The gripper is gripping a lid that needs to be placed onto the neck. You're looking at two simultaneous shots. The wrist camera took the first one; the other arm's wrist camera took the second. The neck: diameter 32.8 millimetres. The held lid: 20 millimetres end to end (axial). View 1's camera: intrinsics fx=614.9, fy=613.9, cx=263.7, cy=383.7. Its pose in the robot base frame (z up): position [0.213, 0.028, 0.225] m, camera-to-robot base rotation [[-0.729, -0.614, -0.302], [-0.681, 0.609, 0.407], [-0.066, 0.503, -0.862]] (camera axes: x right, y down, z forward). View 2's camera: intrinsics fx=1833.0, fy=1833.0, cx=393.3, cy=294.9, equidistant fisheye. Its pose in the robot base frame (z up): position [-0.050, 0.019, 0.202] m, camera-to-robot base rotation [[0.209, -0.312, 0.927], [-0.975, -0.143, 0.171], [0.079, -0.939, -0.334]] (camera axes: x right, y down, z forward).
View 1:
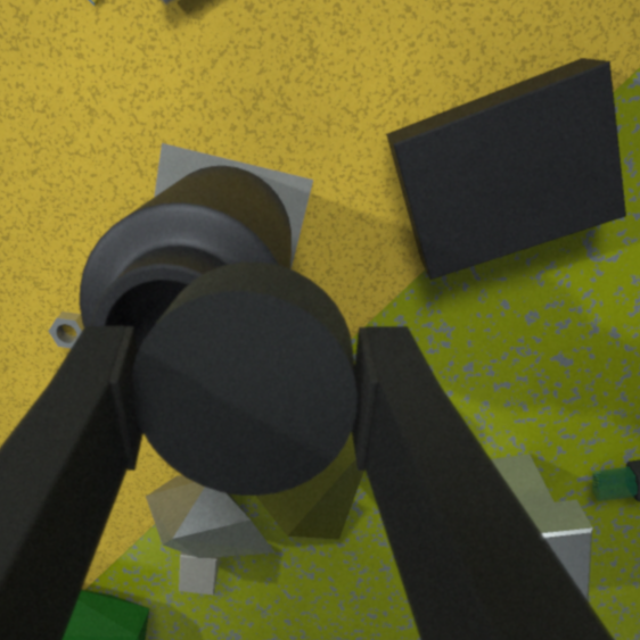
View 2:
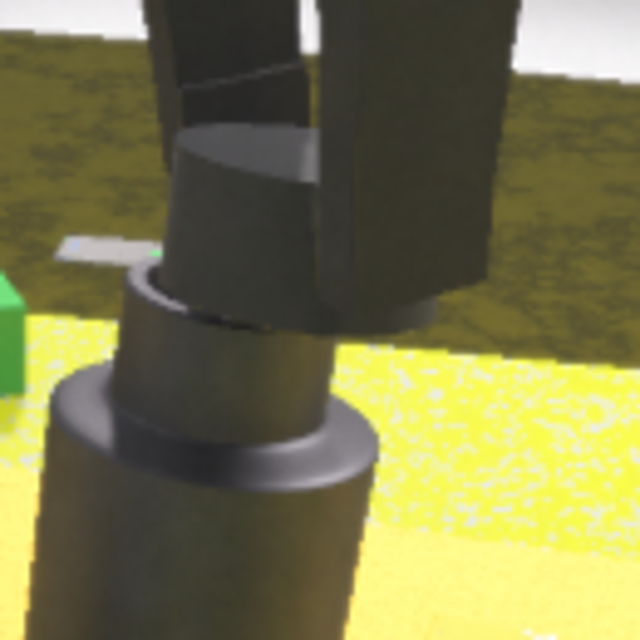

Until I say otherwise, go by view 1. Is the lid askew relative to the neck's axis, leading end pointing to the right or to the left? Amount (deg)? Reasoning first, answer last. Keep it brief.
Leading end at (255, 357)
10 mm back along its center line: (249, 377)
If it were straight, that would be at (252, 377)
The difference has a component of 2.8 px to the left
At about 5.44 px/mm, that's 2.8 / 5.44 = 0.5 mm
Its tail end leans asin(0.5 / 10) = 3° that way, so its leading end points to the right
=> Right, 3 deg

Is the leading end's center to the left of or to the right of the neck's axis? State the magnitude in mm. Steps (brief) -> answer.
Leading end at (255, 357), neck at (167, 342)
Gap along the axis ≈ 5.7 mm
Pushed straight on, it lands at (257, 346)
Its miss has a component of 85.7 px to the right
Scale that way ≈ 4.85 px/mm
Offset = 85.7 / 4.85 = 17.7 mm
=> Right, 17.7 mm
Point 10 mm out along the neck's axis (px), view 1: (158, 361)
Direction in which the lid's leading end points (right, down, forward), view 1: [0.10, -0.42, 0.90]
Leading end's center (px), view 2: (297, 294)
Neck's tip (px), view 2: (235, 287)
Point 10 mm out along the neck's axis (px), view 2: (245, 222)
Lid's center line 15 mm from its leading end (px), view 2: (312, 188)
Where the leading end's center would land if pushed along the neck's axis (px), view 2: (291, 333)

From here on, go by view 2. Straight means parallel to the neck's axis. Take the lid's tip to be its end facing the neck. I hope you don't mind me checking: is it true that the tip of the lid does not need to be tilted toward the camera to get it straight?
Yes

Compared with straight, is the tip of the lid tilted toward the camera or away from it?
The tip is tilted 3° toward the camera.
